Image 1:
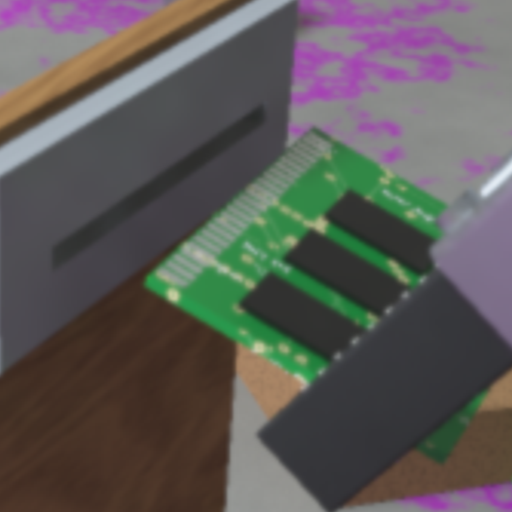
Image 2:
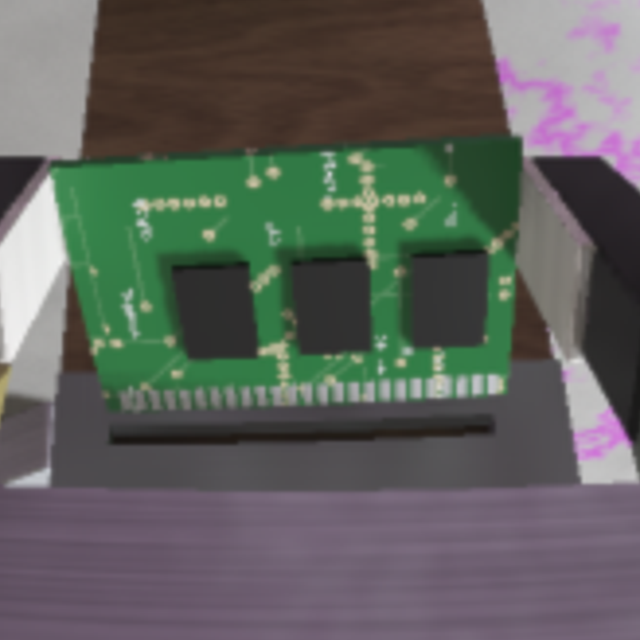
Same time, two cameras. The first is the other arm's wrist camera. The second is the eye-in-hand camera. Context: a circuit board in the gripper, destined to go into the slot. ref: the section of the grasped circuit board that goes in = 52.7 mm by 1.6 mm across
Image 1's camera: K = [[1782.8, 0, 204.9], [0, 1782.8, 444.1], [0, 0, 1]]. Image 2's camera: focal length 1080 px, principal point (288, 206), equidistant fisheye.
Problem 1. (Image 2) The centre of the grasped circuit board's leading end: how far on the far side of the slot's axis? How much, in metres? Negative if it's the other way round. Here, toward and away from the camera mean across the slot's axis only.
0.0000

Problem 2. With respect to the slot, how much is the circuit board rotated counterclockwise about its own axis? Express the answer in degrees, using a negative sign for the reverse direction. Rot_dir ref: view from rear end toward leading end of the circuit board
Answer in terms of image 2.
-2

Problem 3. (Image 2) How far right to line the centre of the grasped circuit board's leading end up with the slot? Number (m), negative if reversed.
-0.0002

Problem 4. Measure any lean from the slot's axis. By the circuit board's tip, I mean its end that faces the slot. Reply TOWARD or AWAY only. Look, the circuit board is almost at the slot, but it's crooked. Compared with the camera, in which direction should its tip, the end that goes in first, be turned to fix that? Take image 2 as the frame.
AWAY

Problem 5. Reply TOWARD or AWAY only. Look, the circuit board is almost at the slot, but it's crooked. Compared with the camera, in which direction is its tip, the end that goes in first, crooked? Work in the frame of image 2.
TOWARD
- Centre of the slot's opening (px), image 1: (168, 178)
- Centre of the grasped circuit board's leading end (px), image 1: (236, 197)
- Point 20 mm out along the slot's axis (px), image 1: (311, 218)
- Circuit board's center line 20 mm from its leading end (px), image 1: (374, 280)
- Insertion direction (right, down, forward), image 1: [-0.88, -0.30, 0.38]
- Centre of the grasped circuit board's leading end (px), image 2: (306, 402)
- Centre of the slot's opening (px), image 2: (303, 431)
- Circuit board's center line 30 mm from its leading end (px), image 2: (288, 216)
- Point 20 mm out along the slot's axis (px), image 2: (306, 366)
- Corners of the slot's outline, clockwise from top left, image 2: (109, 424), (493, 413), (496, 434), (108, 445)
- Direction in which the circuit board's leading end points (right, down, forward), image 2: [0.08, 0.82, 0.57]
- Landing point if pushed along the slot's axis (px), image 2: (304, 431)
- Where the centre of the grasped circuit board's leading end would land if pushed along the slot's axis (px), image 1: (168, 179)

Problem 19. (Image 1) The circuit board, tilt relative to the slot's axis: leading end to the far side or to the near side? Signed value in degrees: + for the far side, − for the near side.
-13

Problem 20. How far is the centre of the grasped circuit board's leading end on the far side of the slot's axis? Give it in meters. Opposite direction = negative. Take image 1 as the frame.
-0.0002
